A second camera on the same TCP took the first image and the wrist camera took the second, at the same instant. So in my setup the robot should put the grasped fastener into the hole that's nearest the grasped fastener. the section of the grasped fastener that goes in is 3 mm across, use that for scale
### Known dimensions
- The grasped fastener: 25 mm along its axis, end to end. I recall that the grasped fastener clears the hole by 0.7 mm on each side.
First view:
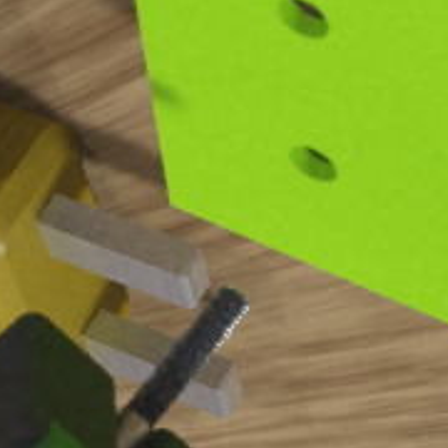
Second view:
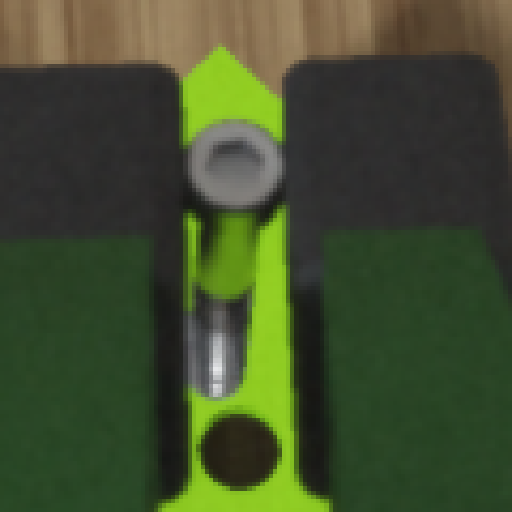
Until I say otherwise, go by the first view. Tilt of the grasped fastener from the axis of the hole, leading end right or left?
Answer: right

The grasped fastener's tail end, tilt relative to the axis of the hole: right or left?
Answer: left

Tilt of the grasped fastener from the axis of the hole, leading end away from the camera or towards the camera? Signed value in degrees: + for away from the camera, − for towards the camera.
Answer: -7

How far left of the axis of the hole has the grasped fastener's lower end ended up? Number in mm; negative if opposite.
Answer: -0.5

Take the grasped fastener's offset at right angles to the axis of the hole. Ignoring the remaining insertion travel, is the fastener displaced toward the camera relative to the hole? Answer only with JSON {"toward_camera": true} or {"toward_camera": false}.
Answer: {"toward_camera": false}
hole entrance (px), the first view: (312, 163)
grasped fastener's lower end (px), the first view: (236, 295)
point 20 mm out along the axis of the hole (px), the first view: (193, 352)
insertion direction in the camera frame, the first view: [0.52, -0.75, 0.42]
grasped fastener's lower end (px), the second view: (215, 373)
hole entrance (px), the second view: (239, 448)
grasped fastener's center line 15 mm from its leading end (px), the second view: (226, 253)
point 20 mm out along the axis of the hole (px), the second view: (236, 362)
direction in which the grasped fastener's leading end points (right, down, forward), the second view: [-0.02, 0.52, 0.86]
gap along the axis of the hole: 13.2 mm
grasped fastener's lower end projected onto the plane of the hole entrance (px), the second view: (218, 429)
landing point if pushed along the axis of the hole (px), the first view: (313, 174)

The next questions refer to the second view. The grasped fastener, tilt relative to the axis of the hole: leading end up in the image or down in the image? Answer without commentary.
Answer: down

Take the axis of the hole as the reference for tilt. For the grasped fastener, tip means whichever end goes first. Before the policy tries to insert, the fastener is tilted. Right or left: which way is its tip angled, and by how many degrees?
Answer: Left, 3 degrees

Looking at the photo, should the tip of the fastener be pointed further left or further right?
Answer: It should be pointed further right.
